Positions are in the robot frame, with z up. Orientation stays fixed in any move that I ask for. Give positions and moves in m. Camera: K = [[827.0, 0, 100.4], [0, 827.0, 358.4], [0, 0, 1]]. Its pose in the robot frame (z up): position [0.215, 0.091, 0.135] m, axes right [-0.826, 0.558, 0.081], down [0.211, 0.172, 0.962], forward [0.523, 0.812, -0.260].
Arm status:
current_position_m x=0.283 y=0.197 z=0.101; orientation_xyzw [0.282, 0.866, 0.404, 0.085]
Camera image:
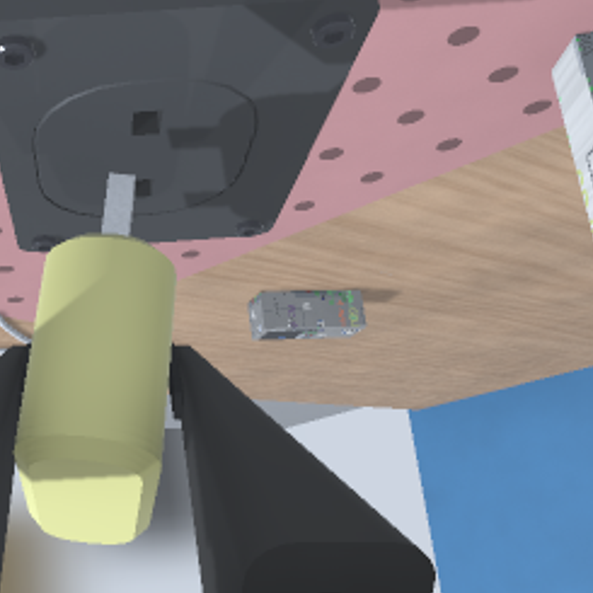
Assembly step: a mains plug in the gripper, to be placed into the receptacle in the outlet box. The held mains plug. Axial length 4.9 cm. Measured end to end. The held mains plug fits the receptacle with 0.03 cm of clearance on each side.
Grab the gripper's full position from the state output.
x=0.283 y=0.197 z=0.101
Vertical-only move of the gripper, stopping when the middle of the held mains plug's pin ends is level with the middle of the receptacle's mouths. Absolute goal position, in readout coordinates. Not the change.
x=0.283 y=0.197 z=0.090
